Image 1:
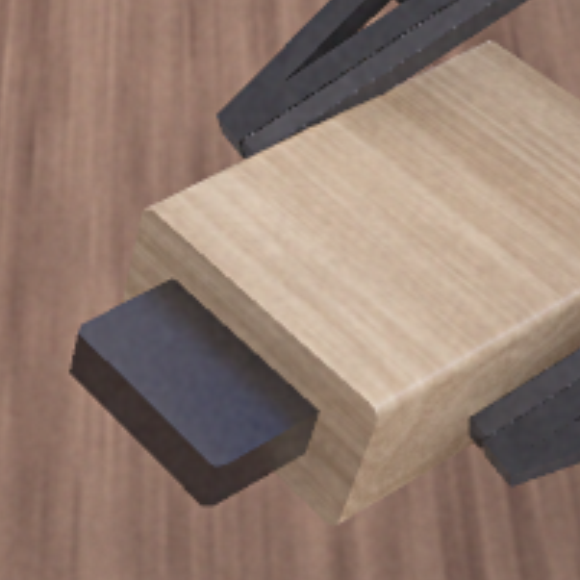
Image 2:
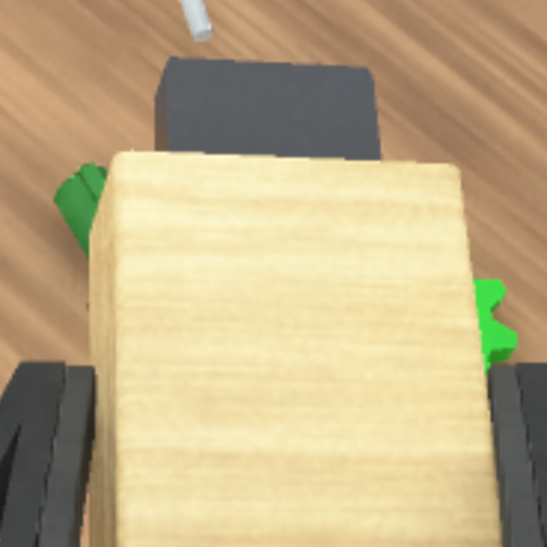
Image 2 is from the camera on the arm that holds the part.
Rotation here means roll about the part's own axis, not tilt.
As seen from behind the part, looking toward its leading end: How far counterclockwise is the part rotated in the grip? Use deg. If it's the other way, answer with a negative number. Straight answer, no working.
-12
